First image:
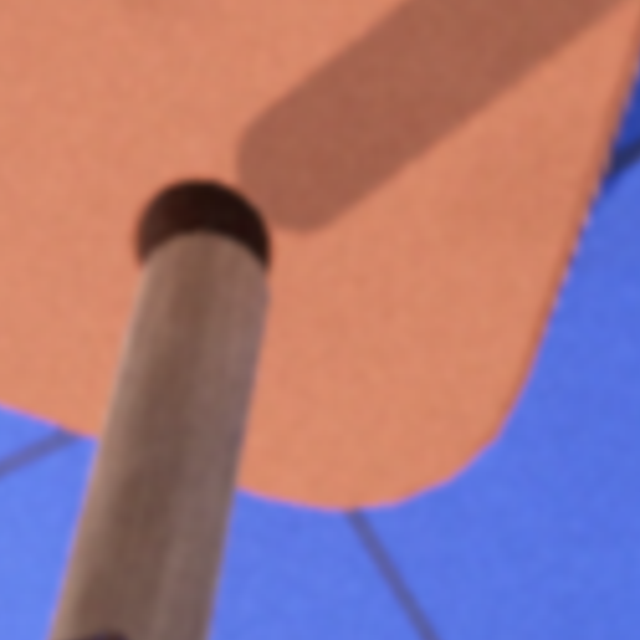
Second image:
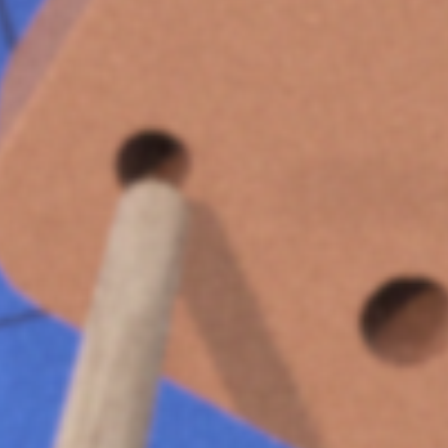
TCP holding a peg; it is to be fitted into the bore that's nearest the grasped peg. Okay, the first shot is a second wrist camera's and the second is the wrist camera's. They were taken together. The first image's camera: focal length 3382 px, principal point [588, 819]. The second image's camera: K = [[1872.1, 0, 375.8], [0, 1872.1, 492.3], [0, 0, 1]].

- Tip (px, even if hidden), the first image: [205, 289]
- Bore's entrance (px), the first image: [203, 246]
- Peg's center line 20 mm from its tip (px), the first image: [160, 496]
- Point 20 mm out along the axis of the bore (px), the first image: [101, 399]
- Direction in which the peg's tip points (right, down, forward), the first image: [0.00, -0.56, 0.83]
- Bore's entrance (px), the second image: [153, 167]
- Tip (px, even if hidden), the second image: [154, 212]
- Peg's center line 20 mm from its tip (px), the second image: [128, 328]
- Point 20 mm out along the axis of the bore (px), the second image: [159, 252]
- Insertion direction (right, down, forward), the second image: [-0.12, -0.48, 0.87]
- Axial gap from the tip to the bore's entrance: 7 mm
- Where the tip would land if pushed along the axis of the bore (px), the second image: [152, 185]
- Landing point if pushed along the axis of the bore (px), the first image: [236, 241]

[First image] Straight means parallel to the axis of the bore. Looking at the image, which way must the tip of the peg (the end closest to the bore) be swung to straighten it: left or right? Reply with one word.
right

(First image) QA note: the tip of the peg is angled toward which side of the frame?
Left

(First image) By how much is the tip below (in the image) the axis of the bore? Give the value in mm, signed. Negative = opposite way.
0

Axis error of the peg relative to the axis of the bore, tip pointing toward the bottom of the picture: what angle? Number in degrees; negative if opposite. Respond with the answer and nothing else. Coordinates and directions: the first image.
-5

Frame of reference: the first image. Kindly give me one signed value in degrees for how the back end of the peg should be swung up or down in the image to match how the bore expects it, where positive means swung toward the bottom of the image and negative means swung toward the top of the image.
-5°

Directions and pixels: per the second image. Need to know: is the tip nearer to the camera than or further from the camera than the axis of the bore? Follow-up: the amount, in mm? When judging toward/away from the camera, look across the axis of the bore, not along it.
Further, 2 mm
